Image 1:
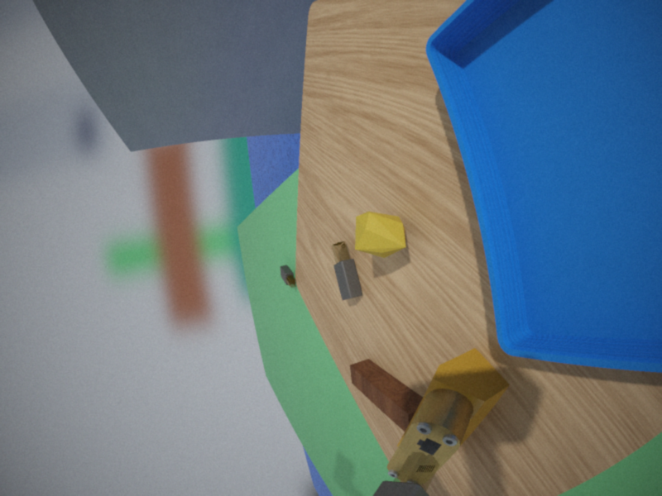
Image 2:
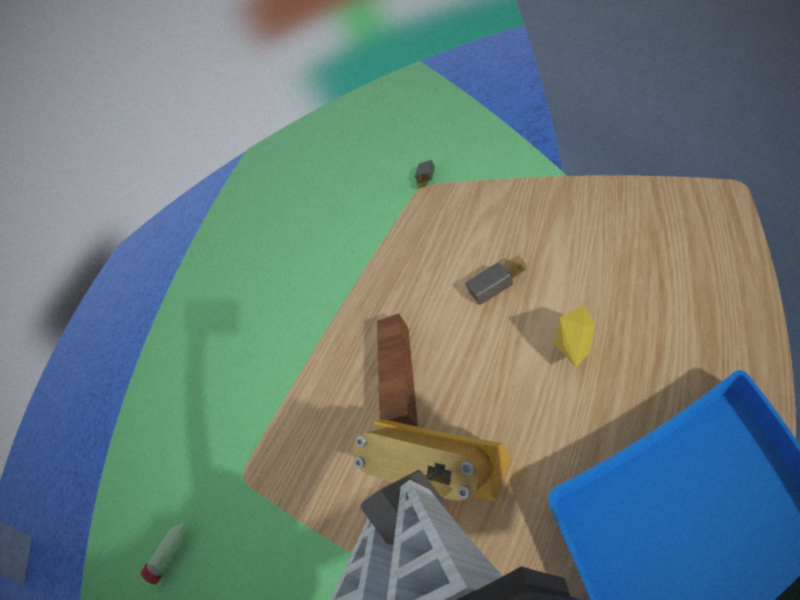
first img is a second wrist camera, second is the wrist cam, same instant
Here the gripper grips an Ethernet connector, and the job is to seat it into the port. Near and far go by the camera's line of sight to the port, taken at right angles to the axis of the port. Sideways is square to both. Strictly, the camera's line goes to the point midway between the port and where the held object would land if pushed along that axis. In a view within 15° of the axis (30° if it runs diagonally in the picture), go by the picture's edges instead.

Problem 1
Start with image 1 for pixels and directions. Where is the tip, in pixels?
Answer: (424, 459)
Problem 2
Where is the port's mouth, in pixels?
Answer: (430, 447)
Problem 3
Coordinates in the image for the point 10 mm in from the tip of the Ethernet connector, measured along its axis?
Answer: (413, 479)
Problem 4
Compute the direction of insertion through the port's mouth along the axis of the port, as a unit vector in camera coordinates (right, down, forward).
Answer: [0.56, -0.40, 0.73]
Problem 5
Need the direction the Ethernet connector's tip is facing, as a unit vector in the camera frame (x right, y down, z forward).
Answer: [0.57, -0.36, 0.74]
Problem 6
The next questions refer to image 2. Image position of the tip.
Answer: (439, 483)
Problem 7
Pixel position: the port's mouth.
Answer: (438, 475)
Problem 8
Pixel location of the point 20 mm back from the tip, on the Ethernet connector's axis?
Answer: (417, 497)
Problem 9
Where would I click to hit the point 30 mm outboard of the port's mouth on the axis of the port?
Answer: (403, 495)
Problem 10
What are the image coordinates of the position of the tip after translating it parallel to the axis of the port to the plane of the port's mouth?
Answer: (448, 477)
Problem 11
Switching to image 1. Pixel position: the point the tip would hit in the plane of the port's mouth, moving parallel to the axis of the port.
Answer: (433, 442)
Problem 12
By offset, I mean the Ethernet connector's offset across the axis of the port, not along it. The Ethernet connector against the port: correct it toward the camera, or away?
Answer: away
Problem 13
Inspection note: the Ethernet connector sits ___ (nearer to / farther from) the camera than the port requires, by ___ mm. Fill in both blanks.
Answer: Nearer to, 4.7 mm
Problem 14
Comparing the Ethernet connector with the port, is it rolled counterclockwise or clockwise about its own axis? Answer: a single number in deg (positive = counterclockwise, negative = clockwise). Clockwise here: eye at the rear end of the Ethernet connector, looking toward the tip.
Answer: -42
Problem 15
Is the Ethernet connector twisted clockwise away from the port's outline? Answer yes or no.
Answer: Yes
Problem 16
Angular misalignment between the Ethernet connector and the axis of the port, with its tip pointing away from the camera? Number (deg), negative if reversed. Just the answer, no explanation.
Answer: 3
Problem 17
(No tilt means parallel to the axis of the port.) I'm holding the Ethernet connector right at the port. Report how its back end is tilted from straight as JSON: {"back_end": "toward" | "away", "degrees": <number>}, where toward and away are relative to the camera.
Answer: {"back_end": "toward", "degrees": 3}
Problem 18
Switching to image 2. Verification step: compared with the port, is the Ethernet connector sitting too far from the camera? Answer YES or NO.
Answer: NO
